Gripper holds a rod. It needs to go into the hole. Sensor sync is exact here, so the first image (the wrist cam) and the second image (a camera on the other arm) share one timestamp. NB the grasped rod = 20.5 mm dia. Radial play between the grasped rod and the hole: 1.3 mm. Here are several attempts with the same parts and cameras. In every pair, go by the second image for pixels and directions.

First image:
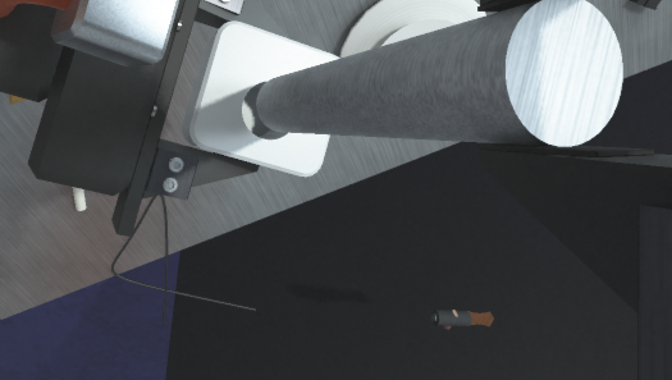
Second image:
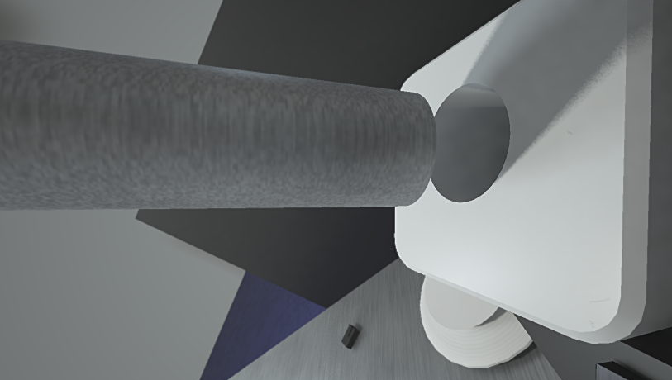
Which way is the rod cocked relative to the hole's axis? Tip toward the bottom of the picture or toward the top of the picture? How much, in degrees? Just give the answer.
Up, 1°

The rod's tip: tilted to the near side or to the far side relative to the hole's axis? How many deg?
Near side, 2°

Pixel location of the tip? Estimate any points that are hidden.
(404, 150)

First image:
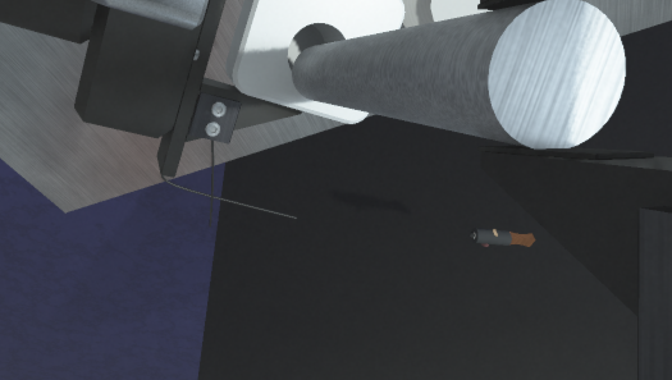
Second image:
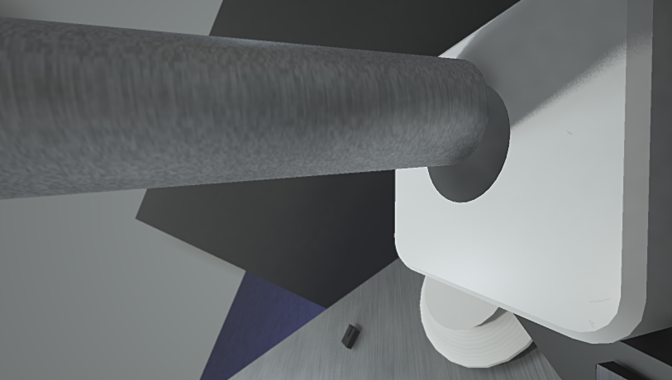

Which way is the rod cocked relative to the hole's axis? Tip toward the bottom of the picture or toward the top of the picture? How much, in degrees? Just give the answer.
Up, 6°

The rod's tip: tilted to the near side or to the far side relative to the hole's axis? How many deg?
Far side, 3°

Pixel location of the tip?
(448, 114)

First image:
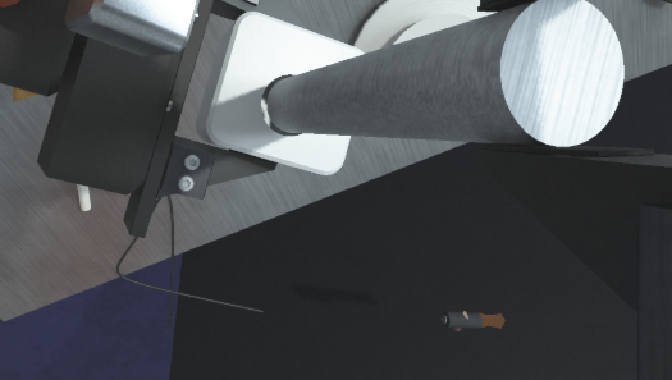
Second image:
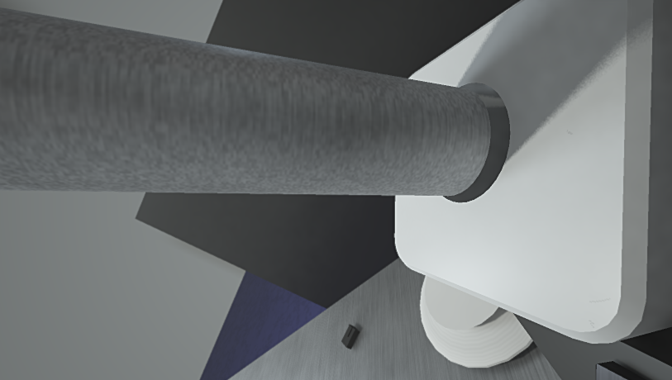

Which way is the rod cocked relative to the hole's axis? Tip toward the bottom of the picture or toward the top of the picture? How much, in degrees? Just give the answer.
0°

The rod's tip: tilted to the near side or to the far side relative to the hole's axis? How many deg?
0°

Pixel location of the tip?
(449, 143)

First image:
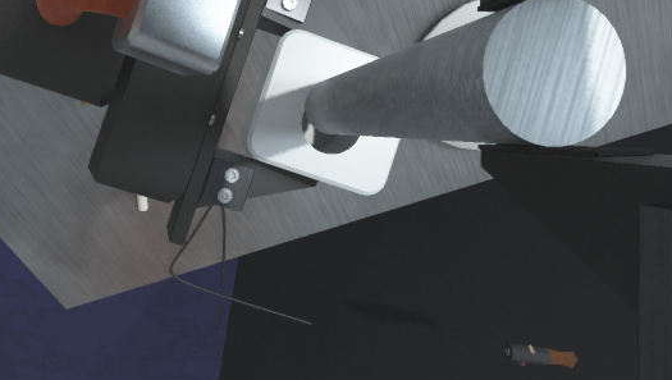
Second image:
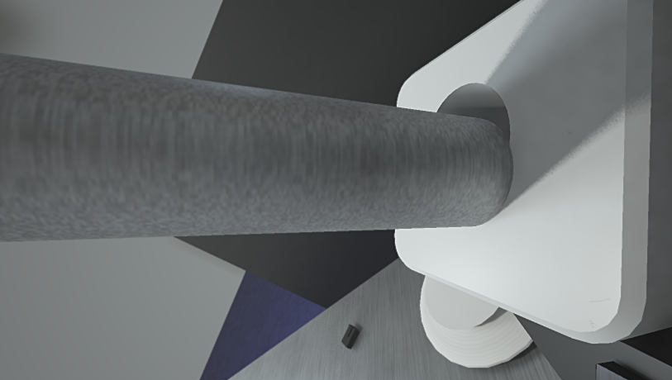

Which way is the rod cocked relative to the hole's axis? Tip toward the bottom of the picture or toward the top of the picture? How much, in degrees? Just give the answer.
0°

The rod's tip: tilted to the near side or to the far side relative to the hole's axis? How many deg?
0°

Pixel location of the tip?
(467, 173)

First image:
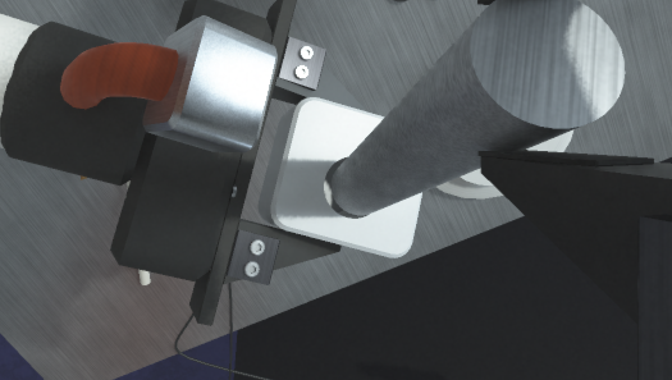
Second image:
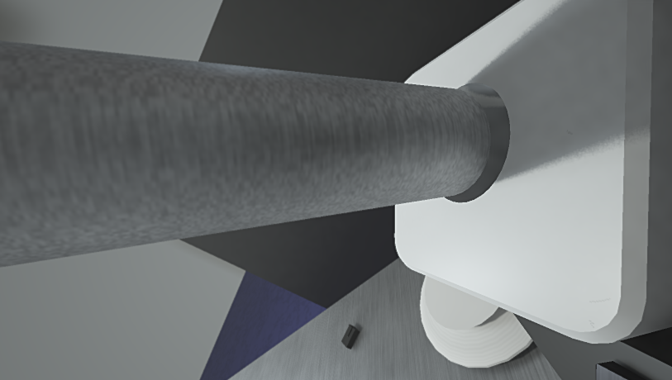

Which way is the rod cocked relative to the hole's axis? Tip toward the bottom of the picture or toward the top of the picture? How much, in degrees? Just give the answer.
Up, 5°

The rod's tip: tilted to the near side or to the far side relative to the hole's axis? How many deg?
Far side, 11°

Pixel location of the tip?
(442, 144)

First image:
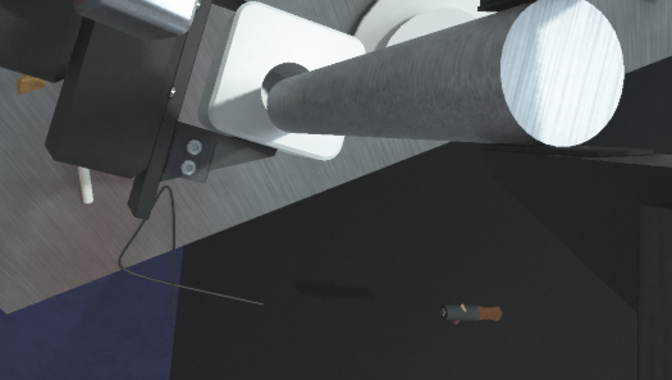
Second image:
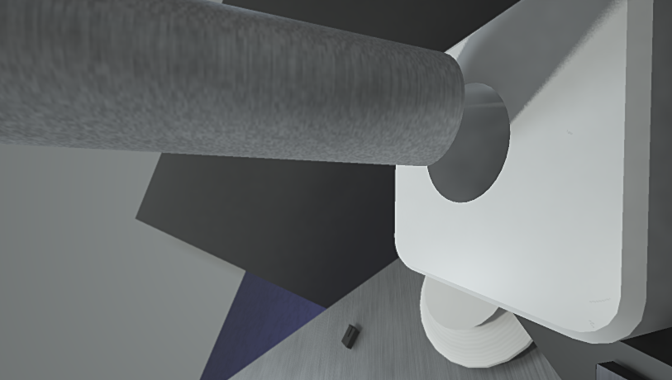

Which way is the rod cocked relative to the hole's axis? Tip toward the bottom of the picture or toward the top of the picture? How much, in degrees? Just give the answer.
0°

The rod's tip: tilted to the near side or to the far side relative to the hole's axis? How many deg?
0°

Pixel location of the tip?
(426, 111)
